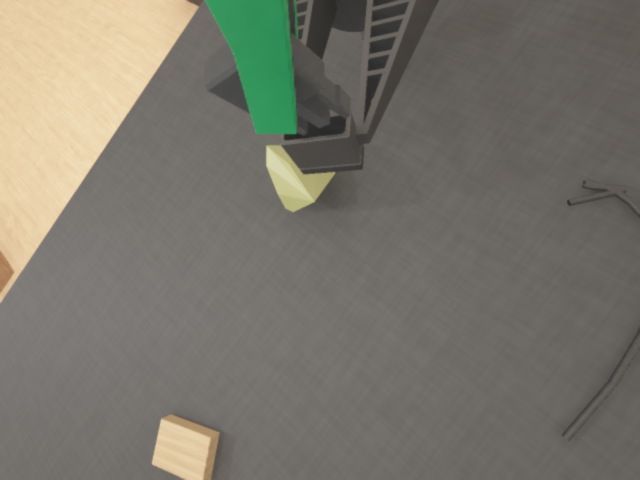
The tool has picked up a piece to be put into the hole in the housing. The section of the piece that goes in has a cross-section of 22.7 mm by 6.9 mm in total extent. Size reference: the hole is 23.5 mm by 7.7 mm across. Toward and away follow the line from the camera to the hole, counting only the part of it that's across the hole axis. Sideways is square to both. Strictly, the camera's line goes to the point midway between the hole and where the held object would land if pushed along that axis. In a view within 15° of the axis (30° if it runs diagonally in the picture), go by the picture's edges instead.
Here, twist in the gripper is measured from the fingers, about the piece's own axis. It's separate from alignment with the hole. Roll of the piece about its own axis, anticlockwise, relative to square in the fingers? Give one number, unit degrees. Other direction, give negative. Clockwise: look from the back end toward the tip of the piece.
-10
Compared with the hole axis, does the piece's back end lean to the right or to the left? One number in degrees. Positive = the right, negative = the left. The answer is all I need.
-21
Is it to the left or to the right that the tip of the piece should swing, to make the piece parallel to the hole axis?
left
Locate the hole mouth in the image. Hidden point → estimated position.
(314, 128)
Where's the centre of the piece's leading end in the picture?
(325, 117)
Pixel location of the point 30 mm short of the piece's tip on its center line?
(256, 69)
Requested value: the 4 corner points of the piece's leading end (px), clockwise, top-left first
(302, 117), (350, 96), (350, 116), (302, 135)
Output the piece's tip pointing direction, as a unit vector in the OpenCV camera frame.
[0.63, 0.13, 0.77]
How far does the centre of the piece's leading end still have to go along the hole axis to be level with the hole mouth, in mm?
4.0 mm
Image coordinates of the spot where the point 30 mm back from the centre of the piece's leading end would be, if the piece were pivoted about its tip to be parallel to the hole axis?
(288, 41)
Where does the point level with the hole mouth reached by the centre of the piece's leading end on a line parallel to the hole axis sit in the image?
(328, 124)
